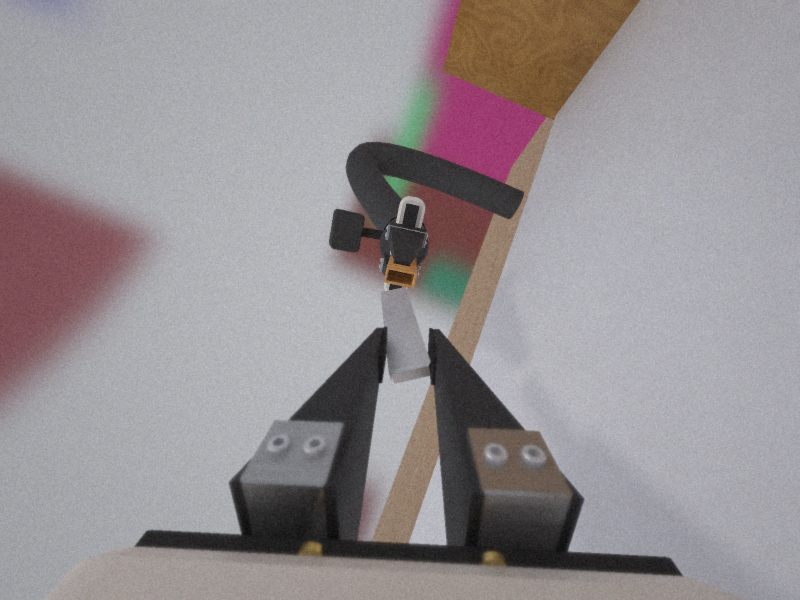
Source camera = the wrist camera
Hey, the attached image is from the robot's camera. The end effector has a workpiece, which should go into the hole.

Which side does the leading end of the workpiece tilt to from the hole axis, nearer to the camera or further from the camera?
Nearer
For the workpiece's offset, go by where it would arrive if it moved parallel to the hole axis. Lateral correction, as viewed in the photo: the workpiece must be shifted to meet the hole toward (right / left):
Right
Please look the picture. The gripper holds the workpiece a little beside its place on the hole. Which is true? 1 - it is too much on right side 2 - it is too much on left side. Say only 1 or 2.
2
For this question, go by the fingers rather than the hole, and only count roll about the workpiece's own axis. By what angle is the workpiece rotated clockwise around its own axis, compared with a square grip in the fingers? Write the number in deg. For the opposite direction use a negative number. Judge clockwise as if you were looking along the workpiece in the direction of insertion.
-12
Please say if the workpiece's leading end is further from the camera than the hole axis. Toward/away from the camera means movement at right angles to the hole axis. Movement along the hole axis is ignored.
Yes
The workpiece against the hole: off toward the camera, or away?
away
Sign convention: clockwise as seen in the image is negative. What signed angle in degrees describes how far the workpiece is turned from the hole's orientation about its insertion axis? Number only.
23
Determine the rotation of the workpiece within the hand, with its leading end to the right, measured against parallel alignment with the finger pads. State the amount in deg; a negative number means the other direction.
-8
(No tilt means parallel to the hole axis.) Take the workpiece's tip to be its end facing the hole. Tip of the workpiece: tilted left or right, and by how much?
Left by 8°
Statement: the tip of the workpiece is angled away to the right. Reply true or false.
false
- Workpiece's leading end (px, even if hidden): (394, 293)
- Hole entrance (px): (400, 277)
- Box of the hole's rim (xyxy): [386, 269, 414, 285]
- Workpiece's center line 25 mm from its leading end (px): (396, 306)
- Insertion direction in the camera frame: [0.04, -0.34, 0.94]
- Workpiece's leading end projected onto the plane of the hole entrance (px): (395, 284)
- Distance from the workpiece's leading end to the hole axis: 7 mm
